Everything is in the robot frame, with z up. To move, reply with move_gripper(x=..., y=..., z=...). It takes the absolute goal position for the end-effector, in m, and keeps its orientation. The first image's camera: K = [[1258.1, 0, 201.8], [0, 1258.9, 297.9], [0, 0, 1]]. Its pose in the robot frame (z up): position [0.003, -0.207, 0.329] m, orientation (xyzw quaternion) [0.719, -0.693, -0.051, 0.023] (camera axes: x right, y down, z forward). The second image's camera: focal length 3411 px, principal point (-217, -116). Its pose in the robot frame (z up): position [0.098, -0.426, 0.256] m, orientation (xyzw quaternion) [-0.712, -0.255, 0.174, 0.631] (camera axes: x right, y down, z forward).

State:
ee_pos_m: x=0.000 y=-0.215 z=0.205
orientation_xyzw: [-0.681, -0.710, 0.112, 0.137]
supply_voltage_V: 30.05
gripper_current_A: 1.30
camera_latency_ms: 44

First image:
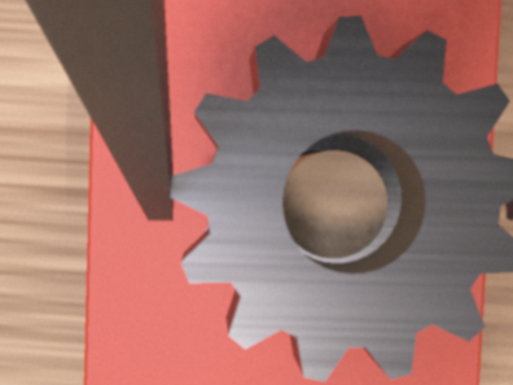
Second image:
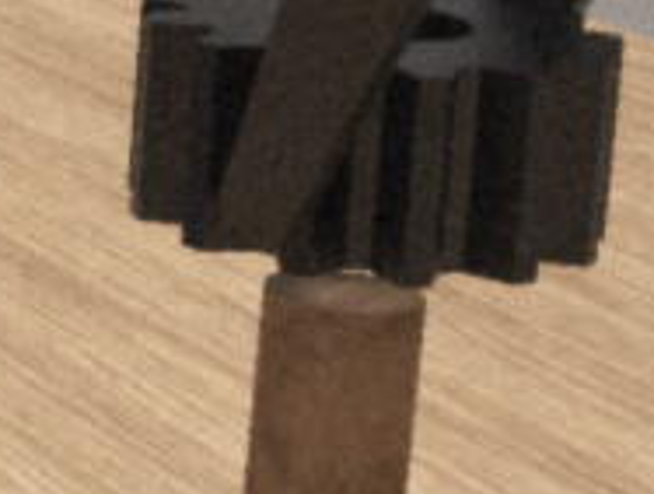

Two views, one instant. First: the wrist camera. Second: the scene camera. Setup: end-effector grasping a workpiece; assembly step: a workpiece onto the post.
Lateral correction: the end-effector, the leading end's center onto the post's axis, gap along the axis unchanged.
move_gripper(x=-0.001, y=-0.215, z=0.205)
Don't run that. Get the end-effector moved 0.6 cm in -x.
move_gripper(x=-0.006, y=-0.215, z=0.205)
